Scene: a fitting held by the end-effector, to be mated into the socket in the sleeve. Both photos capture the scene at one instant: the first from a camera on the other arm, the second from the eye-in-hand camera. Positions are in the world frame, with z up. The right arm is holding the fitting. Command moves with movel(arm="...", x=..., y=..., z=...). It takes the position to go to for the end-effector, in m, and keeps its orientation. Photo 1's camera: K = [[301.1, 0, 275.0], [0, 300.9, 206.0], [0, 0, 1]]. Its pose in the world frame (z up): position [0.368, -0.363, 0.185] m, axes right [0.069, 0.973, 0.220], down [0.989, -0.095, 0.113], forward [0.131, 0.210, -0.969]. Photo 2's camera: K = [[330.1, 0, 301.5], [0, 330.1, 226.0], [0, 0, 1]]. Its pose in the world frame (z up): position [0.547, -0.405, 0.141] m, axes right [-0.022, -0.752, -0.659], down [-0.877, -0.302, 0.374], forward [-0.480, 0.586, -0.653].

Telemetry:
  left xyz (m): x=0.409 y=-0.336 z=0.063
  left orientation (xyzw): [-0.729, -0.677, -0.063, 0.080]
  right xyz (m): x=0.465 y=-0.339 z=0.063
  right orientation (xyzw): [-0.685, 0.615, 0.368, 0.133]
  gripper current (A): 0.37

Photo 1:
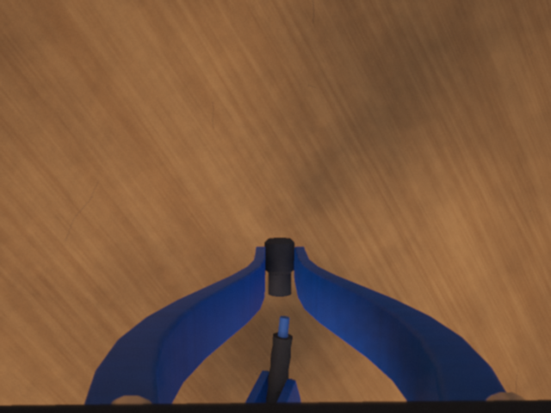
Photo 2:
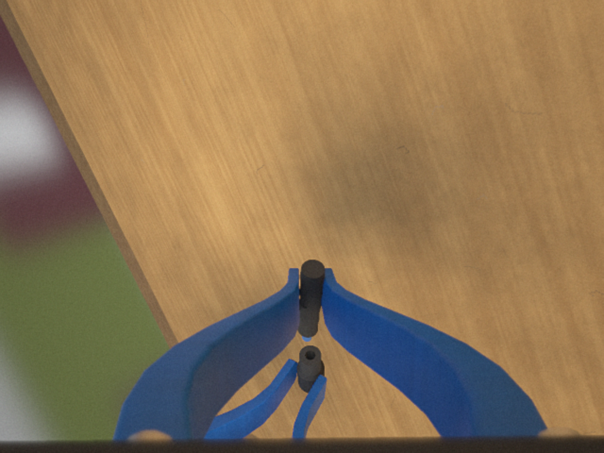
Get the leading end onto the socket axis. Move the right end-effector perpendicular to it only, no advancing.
movel(arm="right", x=0.465, y=-0.341, z=0.064)
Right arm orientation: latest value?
[-0.685, 0.615, 0.368, 0.133]
